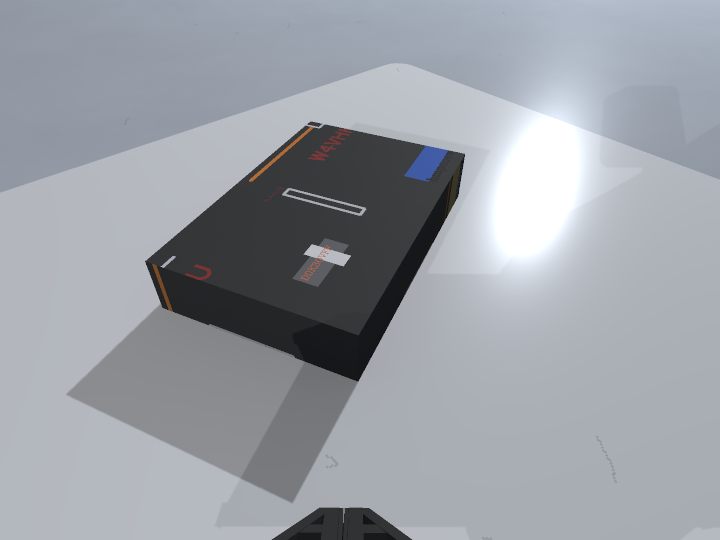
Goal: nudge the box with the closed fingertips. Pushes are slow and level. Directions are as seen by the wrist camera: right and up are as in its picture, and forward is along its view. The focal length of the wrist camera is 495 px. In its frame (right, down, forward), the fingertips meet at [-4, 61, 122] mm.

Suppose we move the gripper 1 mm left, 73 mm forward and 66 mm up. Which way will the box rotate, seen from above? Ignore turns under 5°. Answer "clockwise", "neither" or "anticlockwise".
anticlockwise
